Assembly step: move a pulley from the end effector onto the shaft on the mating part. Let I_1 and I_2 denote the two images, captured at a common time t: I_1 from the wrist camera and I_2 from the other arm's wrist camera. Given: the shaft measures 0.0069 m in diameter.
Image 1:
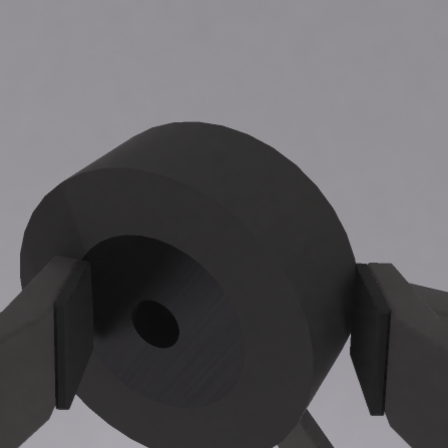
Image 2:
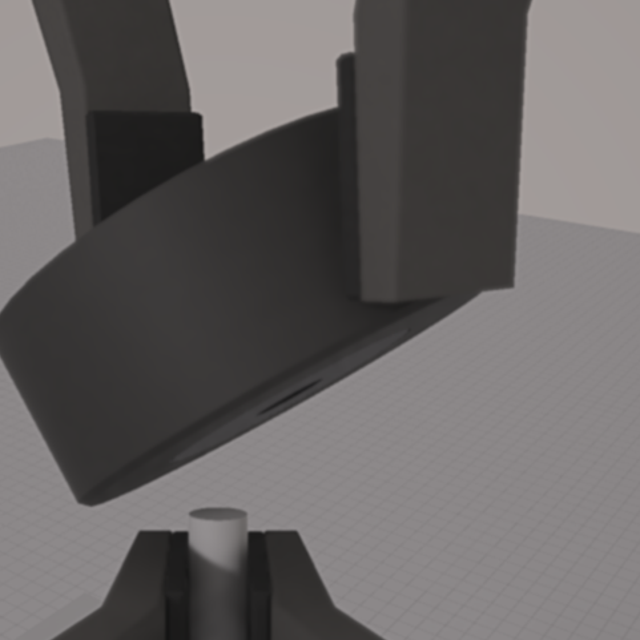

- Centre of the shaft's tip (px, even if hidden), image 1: (180, 265)
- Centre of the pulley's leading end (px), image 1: (217, 261)
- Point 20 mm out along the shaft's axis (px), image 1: (173, 295)
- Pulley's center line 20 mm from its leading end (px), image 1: (158, 321)
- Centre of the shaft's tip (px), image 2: (218, 513)
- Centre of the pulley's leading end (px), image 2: (289, 397)
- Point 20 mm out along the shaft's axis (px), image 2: (218, 341)
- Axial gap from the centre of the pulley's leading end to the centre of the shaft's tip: 14.0 mm
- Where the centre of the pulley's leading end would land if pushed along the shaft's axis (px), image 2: (288, 520)
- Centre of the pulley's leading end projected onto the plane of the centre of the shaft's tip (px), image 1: (218, 243)
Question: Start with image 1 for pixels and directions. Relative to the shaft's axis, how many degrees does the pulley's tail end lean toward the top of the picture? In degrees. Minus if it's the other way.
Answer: -15
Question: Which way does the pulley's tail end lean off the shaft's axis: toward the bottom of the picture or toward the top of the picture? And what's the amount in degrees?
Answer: Down, 15 degrees
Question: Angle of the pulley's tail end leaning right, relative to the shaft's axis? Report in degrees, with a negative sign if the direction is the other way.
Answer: -27
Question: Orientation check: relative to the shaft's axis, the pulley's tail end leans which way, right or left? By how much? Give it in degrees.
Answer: Left, 27 degrees
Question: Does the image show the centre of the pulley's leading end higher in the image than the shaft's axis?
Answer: Yes
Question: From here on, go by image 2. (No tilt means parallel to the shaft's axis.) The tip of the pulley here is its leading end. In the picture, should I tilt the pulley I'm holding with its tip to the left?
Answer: Yes
